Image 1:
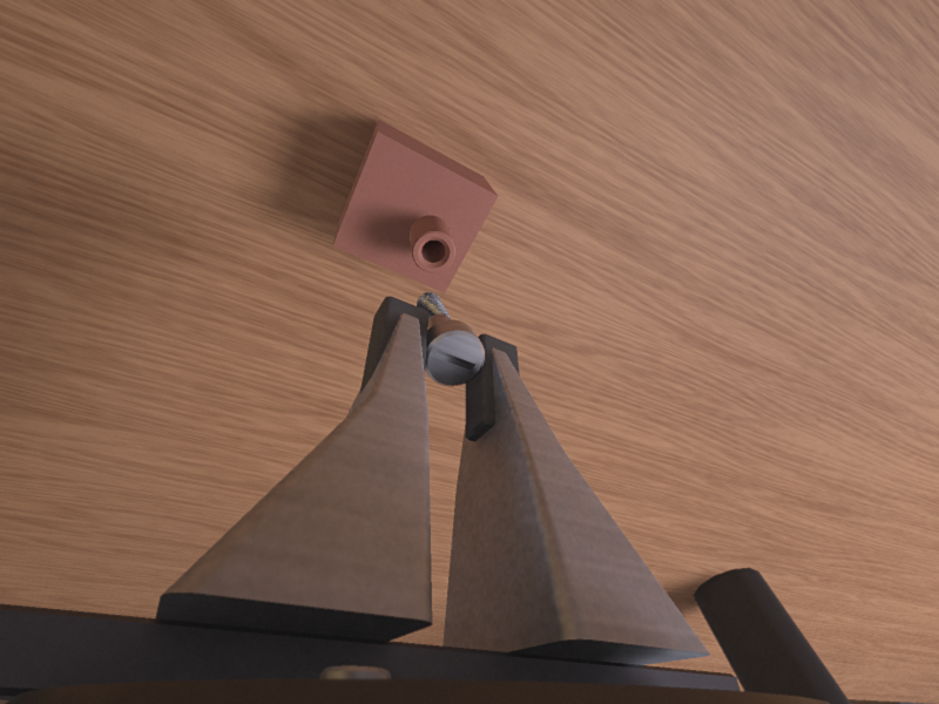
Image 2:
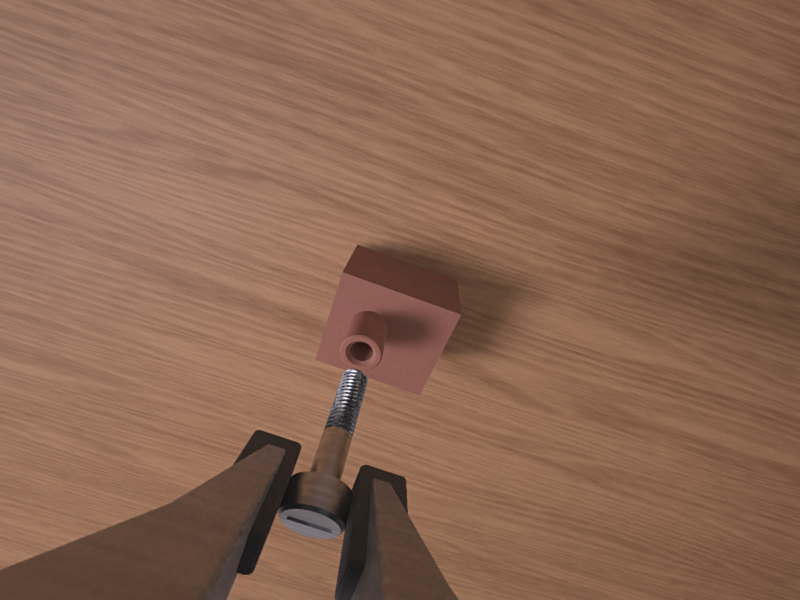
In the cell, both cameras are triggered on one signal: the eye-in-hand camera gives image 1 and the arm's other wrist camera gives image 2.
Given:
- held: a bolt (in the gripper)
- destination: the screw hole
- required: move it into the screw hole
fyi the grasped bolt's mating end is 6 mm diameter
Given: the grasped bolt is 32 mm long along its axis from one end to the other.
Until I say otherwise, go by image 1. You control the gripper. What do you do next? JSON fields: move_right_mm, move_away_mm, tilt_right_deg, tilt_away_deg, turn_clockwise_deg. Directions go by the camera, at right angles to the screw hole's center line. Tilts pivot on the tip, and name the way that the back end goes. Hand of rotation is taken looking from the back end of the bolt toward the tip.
{"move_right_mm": 3.9, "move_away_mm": -5.3, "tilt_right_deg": -6, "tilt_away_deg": 8, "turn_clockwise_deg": 0}
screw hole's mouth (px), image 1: (433, 252)
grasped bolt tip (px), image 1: (428, 303)
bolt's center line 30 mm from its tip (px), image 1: (453, 356)
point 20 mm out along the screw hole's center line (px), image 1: (441, 285)
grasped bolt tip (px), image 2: (355, 377)
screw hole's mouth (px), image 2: (360, 353)
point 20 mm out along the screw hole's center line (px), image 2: (345, 405)
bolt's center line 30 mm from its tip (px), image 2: (313, 513)
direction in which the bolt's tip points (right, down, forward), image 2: [0.16, -0.60, 0.78]
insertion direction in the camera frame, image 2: [0.11, -0.47, 0.88]
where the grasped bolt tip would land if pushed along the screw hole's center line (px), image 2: (367, 335)
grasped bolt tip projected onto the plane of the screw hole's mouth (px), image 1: (423, 273)
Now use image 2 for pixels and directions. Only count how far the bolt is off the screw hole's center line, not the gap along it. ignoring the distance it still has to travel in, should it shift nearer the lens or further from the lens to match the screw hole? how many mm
further from the lens, 6.5 mm
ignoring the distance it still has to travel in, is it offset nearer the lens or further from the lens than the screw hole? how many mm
nearer the lens, 6.5 mm
